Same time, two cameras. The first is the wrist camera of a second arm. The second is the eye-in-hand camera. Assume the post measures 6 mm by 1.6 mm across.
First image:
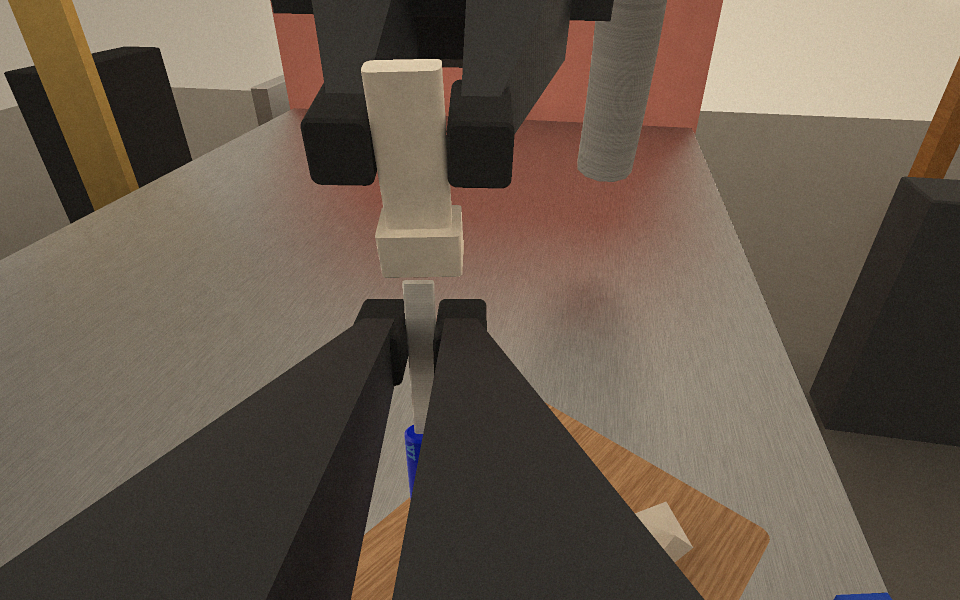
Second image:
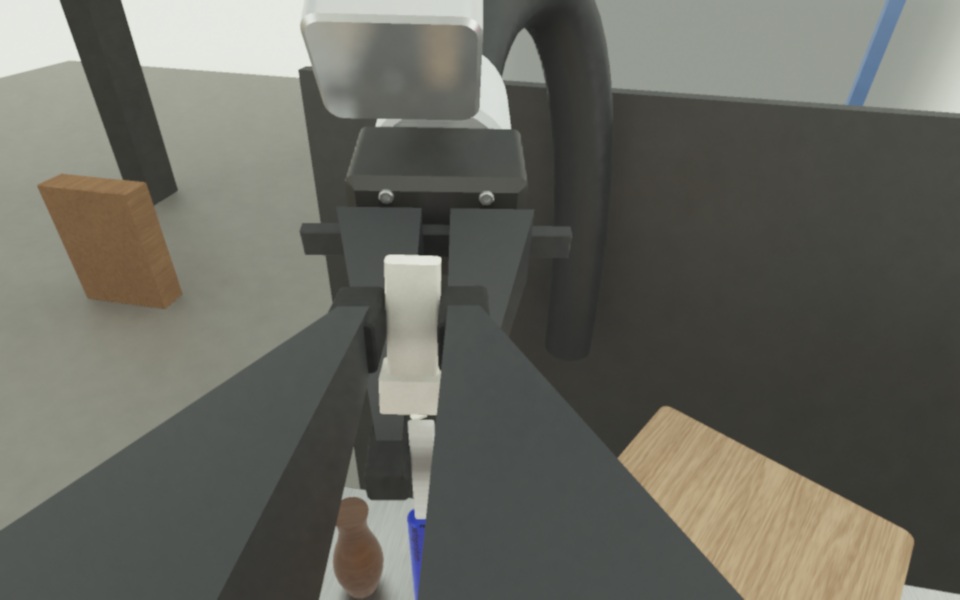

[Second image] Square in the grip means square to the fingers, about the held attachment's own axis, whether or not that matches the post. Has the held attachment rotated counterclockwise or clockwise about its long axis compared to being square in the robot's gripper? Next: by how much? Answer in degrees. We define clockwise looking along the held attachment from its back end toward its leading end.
0°

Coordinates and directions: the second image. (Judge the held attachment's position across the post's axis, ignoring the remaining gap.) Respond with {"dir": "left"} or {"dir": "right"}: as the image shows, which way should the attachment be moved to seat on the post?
{"dir": "right"}

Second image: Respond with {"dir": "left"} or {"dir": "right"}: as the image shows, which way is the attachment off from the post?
{"dir": "left"}

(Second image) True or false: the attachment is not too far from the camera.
False

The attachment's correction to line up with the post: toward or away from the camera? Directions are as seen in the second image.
Toward

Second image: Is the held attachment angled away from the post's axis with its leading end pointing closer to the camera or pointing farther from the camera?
closer

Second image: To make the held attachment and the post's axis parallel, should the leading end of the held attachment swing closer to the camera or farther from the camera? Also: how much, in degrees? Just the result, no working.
farther, 11°

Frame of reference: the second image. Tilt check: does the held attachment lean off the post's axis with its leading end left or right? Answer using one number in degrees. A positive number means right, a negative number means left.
-3
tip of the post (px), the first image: (418, 281)
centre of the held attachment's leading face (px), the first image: (424, 261)
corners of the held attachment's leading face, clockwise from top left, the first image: (388, 246), (463, 245), (462, 277), (381, 279)
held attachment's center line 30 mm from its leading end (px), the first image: (405, 95)
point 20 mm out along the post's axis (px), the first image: (411, 177)
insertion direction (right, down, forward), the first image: [0.00, 0.86, 0.51]
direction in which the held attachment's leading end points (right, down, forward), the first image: [0.02, 0.74, 0.67]
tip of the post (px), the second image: (421, 422)
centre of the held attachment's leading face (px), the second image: (413, 402)
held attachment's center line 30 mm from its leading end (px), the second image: (413, 279)
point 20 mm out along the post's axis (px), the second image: (417, 357)
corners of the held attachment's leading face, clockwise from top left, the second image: (385, 389), (445, 390), (444, 416), (379, 414)
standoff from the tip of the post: 5.0 mm
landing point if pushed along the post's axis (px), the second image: (414, 417)
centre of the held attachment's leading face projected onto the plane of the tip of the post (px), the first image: (425, 285)

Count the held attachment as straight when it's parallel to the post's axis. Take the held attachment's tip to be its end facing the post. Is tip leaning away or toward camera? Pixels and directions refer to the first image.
away

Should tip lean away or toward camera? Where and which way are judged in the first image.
toward

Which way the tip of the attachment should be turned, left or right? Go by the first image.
It should be turned to the left.
